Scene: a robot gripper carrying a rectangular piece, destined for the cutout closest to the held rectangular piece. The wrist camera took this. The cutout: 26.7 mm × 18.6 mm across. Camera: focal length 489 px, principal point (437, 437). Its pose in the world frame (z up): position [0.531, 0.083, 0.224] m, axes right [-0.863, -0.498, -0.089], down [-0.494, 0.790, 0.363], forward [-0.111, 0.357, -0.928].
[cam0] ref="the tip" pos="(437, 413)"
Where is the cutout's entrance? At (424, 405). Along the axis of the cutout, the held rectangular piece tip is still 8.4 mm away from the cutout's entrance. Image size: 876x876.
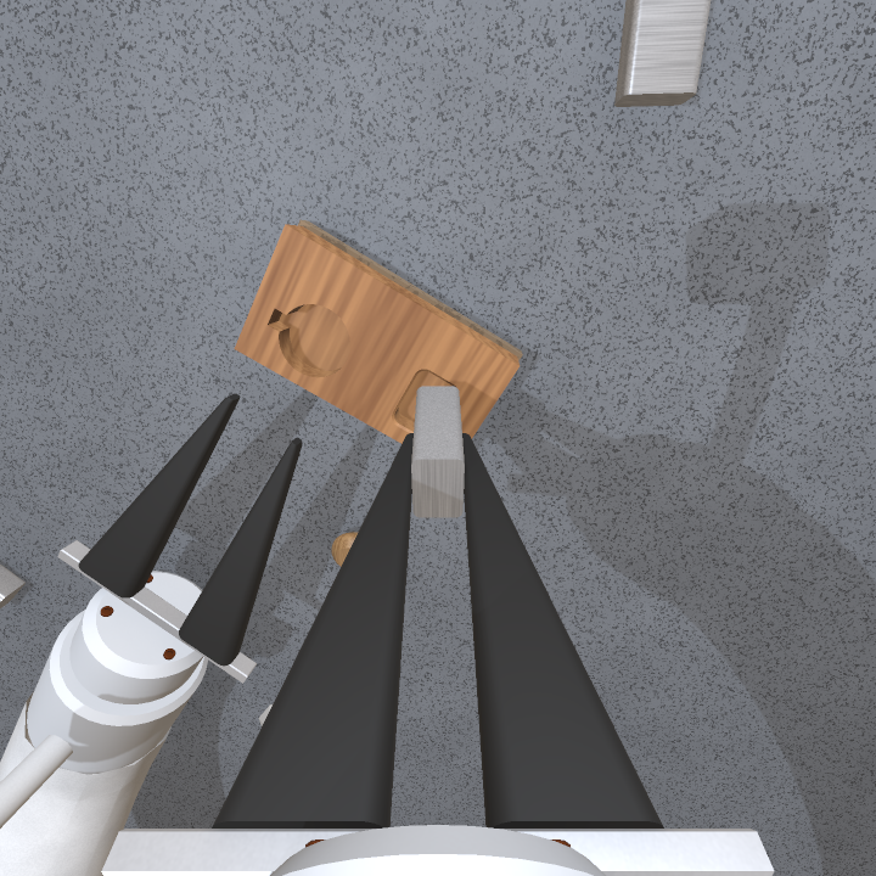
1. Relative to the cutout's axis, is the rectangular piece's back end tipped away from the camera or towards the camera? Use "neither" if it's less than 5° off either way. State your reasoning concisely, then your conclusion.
Tip at (437, 413)
30 mm back along its center line: (437, 457)
If it were straight, that would be at (430, 440)
The difference has a component of 14.7 px away from the camera
At about 2.61 px/mm, that's 14.7 / 2.61 = 5.6 mm
Its back end leans asin(5.6 / 30) = 11° that way, so its tip points towards the camera
=> away
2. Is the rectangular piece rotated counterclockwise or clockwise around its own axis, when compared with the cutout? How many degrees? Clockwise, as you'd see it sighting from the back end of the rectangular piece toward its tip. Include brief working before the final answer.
Across its tip, its midline runs from (417, 413) to (458, 413)
Matched to the cutout, that would run from (419, 404) to (455, 422)
So it's rolled about 29° counterclockwise
=> counterclockwise, 29°
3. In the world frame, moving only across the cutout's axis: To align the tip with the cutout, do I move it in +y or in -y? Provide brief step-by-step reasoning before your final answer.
Move right ≈ -6.1 mm, along [-0.98, -0.22, 0.00]
Move away from the camera ≈ 1.5 mm, along [-0.22, 0.98, 0.00]
y: -6.1 × -0.22 + 1.5 × 0.98 = 2.8 mm
=> +y
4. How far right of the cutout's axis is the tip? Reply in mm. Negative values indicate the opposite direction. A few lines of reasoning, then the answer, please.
Tip at (437, 413), cutout at (424, 405)
Gap along the axis ≈ 8.4 mm
Pushed straight in, it lands at (439, 407)
Its miss has a component of 14.6 px right
Scale that way ≈ 2.37 px/mm
Offset = 14.6 / 2.37 = 6.2 mm
=> 6.2
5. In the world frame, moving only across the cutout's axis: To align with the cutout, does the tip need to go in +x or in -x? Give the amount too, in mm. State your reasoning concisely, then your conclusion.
Move right ≈ -6.1 mm, along [-0.98, -0.22, 0.00]
Move away from the camera ≈ 1.5 mm, along [-0.22, 0.98, 0.00]
x: -6.1 × -0.98 + 1.5 × -0.22 = 5.6 mm
=> +x, 5.6 mm
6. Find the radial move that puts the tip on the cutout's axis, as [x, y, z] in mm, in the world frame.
[5.7, 2.8, 0.0]
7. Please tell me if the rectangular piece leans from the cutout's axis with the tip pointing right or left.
left
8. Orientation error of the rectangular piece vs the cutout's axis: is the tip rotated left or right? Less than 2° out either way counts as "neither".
left
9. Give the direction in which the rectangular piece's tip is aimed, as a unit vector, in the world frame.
[0.19, -0.15, -0.97]
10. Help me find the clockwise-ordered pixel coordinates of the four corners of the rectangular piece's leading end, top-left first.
(416, 386), (459, 386), (457, 438), (418, 438)
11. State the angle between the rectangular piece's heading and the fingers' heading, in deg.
0°
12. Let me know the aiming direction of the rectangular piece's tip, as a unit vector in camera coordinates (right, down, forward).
[0.00, -0.56, 0.83]
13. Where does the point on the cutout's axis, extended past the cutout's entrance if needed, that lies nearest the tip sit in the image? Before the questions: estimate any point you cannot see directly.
(422, 412)
